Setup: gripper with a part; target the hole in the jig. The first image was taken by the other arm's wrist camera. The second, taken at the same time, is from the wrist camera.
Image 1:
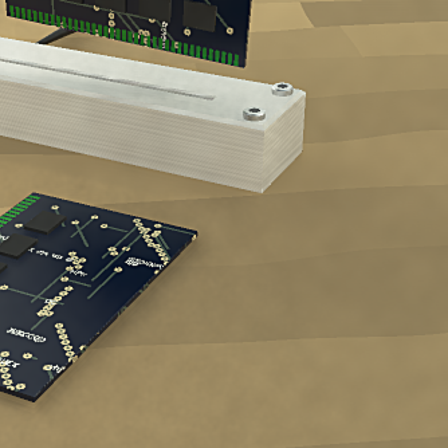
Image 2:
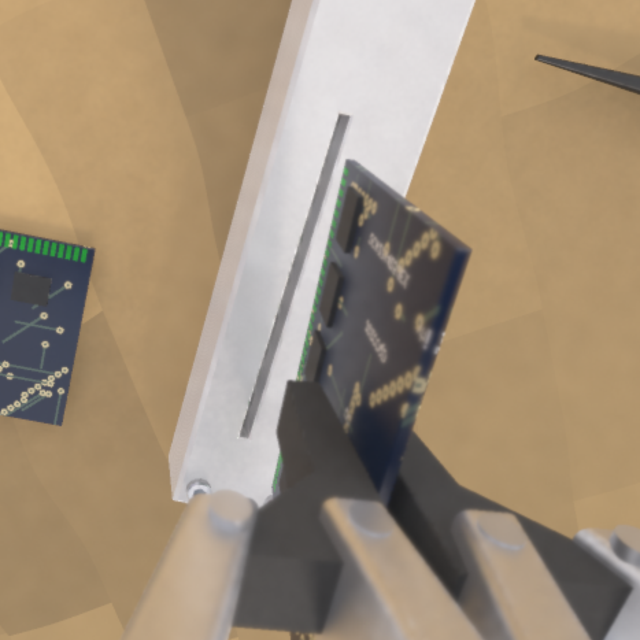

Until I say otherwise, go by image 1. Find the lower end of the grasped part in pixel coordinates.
(123, 40)

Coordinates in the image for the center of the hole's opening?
(99, 77)

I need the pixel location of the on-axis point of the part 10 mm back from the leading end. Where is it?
(123, 9)

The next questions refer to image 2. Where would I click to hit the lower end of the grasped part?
(307, 343)

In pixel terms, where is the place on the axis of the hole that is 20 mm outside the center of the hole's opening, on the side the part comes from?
(317, 321)

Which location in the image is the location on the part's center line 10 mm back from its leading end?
(315, 367)

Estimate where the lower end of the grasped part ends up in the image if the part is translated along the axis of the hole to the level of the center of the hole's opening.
(292, 323)

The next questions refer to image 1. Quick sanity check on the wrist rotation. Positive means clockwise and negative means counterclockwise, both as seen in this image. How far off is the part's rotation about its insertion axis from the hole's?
-7°

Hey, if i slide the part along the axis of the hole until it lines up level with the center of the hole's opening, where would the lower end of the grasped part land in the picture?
(124, 77)

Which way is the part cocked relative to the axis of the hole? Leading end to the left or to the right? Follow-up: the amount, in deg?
2 degrees left

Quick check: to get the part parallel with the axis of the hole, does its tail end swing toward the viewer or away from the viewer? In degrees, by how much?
9 degrees away

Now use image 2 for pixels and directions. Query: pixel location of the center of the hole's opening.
(290, 290)

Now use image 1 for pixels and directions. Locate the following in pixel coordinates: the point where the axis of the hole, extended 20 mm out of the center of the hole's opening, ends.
(95, 13)

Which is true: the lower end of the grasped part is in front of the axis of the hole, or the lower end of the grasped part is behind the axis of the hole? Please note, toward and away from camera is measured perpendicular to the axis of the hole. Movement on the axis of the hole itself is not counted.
In front

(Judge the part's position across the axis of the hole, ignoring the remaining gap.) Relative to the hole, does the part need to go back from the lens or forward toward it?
Back from the lens, 1.6 mm.

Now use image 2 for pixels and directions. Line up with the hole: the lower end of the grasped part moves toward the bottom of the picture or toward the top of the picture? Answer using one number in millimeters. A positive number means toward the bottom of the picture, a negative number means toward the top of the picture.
-8.1
